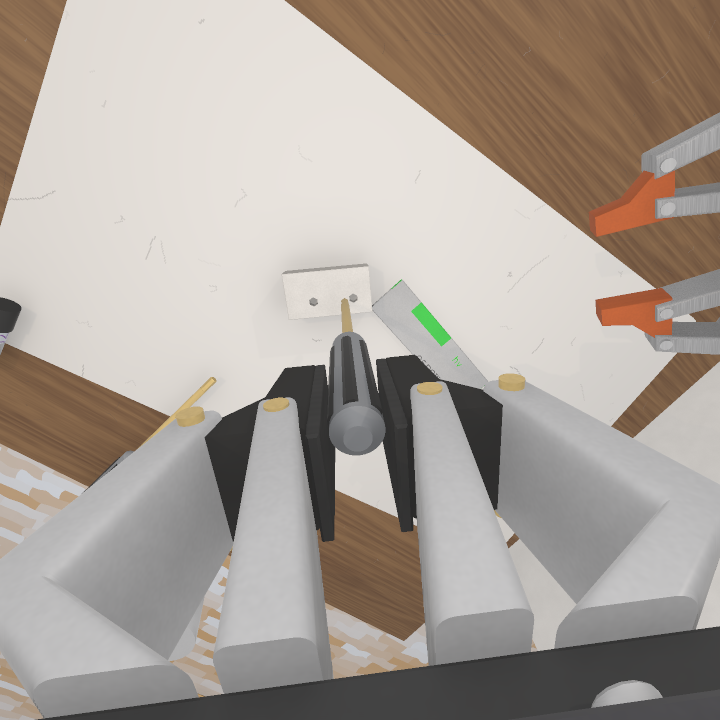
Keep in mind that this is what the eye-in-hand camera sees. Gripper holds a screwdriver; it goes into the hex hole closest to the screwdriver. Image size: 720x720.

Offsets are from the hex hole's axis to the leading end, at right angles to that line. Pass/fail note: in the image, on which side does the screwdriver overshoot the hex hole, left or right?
Left
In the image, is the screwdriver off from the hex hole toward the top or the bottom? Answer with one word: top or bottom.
bottom
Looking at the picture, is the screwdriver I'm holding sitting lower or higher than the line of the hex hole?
lower
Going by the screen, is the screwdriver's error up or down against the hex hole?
The error is down on the screen.
